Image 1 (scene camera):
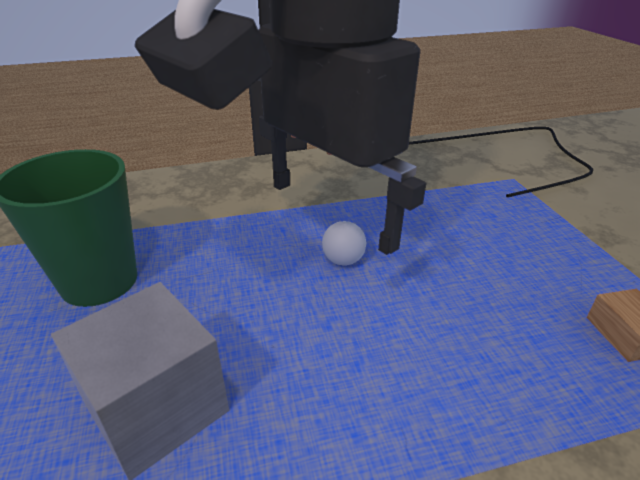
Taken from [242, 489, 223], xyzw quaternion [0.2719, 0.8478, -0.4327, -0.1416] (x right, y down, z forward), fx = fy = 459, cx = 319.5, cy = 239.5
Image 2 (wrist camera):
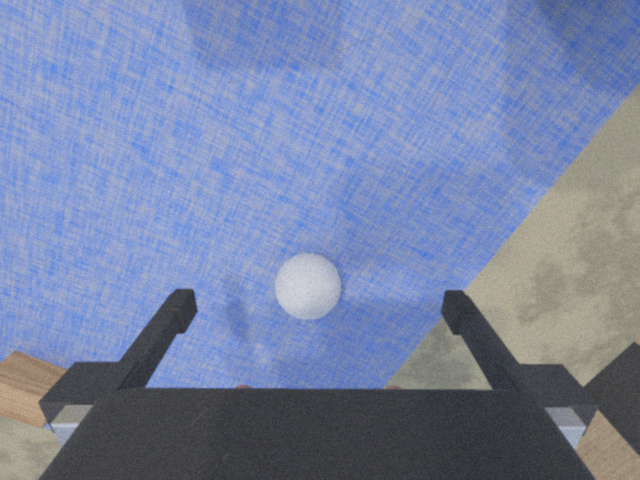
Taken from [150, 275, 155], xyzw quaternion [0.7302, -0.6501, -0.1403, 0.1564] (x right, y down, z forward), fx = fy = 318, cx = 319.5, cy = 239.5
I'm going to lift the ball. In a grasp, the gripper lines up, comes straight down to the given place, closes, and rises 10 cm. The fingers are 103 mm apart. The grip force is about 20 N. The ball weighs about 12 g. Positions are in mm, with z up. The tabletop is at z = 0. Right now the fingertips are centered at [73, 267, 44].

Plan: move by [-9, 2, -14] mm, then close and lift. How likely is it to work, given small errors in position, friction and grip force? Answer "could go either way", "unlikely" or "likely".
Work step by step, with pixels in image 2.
Open fingertips: [202, 298] and [421, 299]
Their height above the table: 30 mm
Way in: clear.
The fingers overlap it by 4 mm from their tips.
They meet a corner or a slope.
That's too steep for friction to hold.
Answer: unlikely
